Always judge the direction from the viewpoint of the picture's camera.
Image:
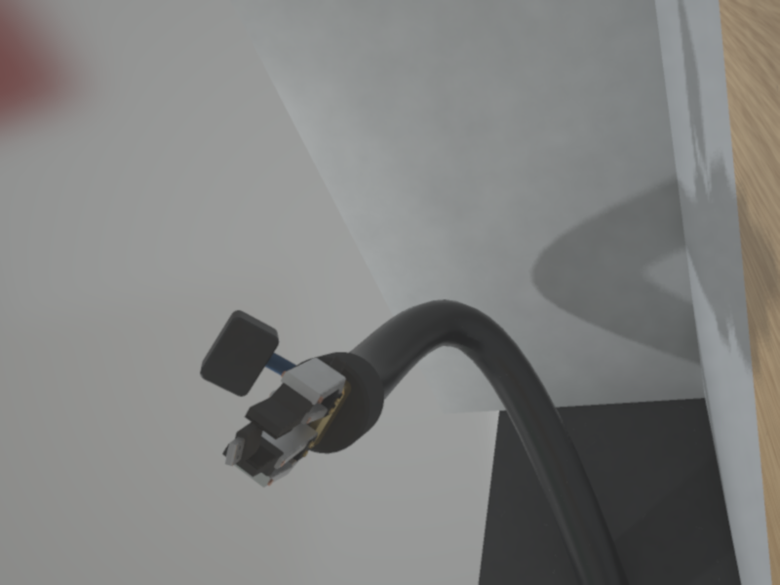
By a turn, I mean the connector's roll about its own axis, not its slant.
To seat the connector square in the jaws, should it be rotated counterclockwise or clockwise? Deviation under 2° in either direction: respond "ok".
clockwise
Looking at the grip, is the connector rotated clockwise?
no
